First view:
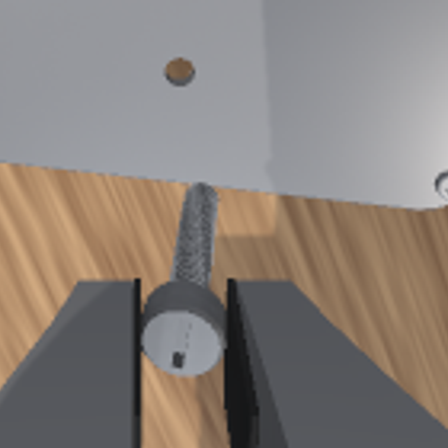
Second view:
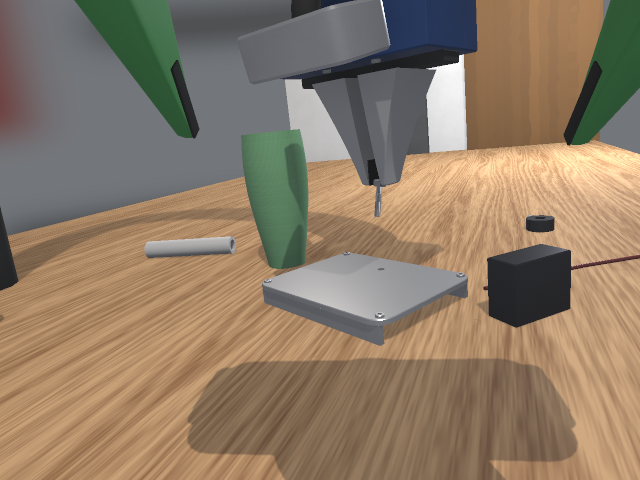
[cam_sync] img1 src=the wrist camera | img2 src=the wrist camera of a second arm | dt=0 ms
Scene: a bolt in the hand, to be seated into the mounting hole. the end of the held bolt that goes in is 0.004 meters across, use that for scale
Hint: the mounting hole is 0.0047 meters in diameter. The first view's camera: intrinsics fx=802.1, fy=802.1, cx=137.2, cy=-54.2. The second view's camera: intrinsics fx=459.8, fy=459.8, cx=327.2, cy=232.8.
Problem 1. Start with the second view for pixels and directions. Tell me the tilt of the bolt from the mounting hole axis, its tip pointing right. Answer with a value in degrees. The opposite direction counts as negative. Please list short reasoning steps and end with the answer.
Tip at (377, 216)
20 mm back along its center line: (379, 184)
If it were straight, that would be at (374, 184)
The difference has a component of 5.1 px right
At about 1.65 px/mm, that's 5.1 / 1.65 = 3.1 mm
Its rear end leans asin(3.1 / 20) = 9° that way, so its tip points left
Final answer: -9
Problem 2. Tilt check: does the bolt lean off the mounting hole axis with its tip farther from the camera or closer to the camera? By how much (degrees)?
3 degrees farther
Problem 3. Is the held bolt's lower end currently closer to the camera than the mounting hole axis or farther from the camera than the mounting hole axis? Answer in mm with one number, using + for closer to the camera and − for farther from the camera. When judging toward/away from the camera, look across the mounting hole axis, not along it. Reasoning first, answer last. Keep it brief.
The second view: tip at (377, 216), mounting hole at (380, 269)
The first view: tip at (201, 197), mounting hole at (179, 72)
Let g be the gap along the axis, d the offset away from the second view's camera, and s the offset to the right in the second view
s ≈ 0.3 mm
In the second view it looks 32.8 mm out along the axis: 0.95 g + 0.3 d = 32.8
In the first view it looks 14.2 mm out along the axis: 0.38 g + 0.82 d + 0.44 s = 14.2
Solving: g = 34.1 mm, d = 1.4 mm
Final answer: -1.4
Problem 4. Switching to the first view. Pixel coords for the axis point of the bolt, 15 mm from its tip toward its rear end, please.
(189, 285)
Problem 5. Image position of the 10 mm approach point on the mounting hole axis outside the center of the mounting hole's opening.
(183, 98)
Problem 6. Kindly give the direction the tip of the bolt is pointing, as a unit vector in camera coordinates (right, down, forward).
[0.15, -0.27, 0.95]
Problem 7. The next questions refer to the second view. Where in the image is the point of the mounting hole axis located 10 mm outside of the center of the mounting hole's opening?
(379, 254)
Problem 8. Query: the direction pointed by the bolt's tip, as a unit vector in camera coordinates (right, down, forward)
[-0.05, 0.96, 0.28]
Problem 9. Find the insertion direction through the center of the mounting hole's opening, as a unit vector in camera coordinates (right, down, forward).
[0.10, 0.97, 0.22]
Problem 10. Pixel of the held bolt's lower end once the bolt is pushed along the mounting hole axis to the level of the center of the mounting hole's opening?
(381, 268)
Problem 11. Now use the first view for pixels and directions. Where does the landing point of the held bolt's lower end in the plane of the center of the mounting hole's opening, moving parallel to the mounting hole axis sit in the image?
(184, 81)
